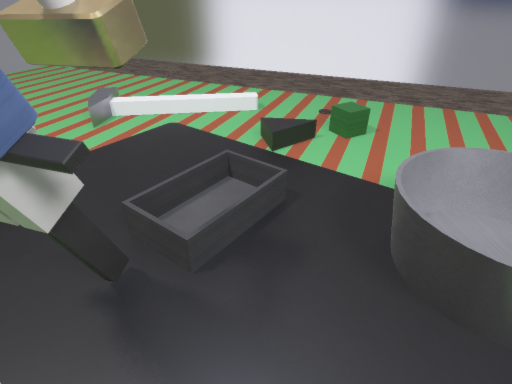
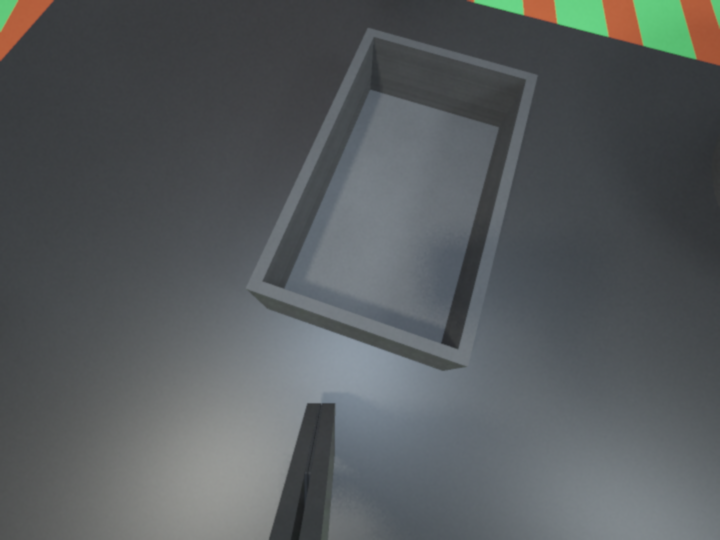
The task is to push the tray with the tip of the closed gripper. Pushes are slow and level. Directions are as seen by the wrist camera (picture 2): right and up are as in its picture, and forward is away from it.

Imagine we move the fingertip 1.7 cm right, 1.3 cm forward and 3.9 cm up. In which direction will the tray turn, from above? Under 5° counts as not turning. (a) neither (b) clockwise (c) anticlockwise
a

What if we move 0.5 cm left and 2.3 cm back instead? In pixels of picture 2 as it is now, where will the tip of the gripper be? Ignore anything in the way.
[292, 464]
